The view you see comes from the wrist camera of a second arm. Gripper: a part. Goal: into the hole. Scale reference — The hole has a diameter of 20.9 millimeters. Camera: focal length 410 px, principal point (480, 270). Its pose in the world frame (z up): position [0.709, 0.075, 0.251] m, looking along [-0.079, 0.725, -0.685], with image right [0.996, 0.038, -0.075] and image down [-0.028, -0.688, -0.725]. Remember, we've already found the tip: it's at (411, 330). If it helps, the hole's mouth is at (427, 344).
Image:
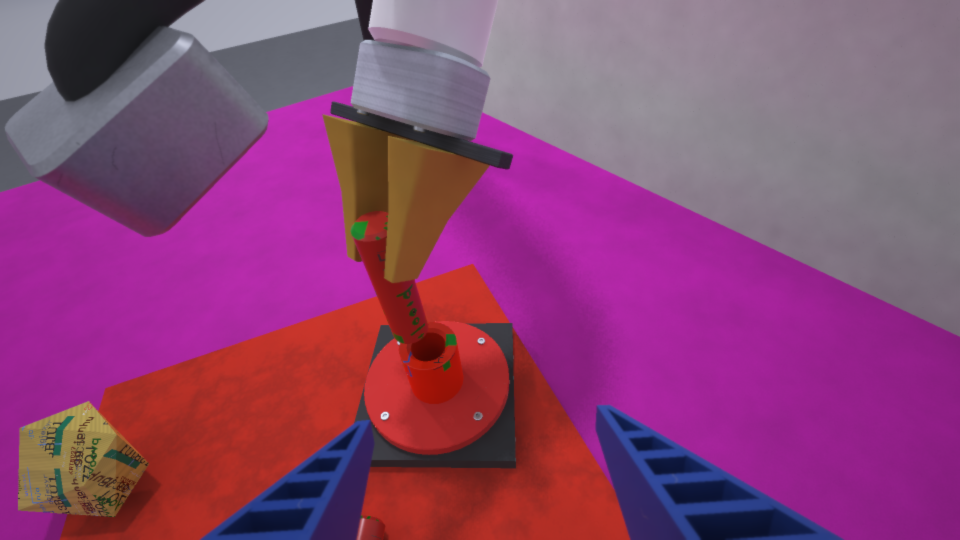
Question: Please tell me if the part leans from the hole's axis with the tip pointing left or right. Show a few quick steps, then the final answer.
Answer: Tip at (411, 330)
50 mm back along its center line: (389, 269)
If it were straight, that would be at (391, 267)
The difference has a component of 3.0 px left
At about 2.08 px/mm, that's 3.0 / 2.08 = 1.4 mm
Its top leans asin(1.4 / 50) = 2° that way, so its tip points right
Answer: right
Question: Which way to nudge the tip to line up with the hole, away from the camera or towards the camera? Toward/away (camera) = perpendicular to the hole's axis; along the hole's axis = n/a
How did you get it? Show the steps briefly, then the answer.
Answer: Tip at (411, 330), hole at (427, 344)
Gap along the axis ≈ 10.8 mm
Pushed straight in, it lands at (414, 342)
Its miss has a component of 5.9 px away from the camera
Scale that way ≈ 1.34 px/mm
Offset = 5.9 / 1.34 = 4.4 mm
Answer: towards
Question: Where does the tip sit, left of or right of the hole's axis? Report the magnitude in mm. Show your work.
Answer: Tip at (411, 330), hole at (427, 344)
Gap along the axis ≈ 10.8 mm
Pushed straight in, it lands at (414, 342)
Its miss has a component of 11.8 px left
Scale that way ≈ 1.72 px/mm
Offset = 11.8 / 1.72 = 6.9 mm
Answer: left, 6.9 mm
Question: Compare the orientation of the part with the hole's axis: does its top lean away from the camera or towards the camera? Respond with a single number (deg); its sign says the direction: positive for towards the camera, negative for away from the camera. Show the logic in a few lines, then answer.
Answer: Tip at (411, 330)
50 mm back along its center line: (389, 269)
If it were straight, that would be at (391, 267)
The difference has a component of 1.5 px towards the camera
At about 1.33 px/mm, that's 1.5 / 1.33 = 1.1 mm
Its top leans asin(1.1 / 50) = 1° that way, so its tip points away from the camera
Answer: 1
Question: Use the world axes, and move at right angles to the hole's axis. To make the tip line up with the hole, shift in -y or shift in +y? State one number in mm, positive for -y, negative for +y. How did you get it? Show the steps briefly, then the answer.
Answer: Move right ≈ 6.9 mm, along [0.93, 0.36, 0.00]
Move away from the camera ≈ -4.4 mm, along [-0.36, 0.93, 0.00]
y: 6.9 × 0.36 + -4.4 × 0.93 = -1.6 mm
Answer: 1.6
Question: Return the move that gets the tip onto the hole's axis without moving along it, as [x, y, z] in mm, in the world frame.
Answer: [8.0, -1.7, 0.0]
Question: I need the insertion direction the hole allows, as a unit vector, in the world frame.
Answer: [0.00, 0.00, -1.00]
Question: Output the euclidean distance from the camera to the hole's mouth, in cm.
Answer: 24.7 cm
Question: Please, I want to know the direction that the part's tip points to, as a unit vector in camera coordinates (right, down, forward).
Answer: [0.10, 0.70, 0.71]
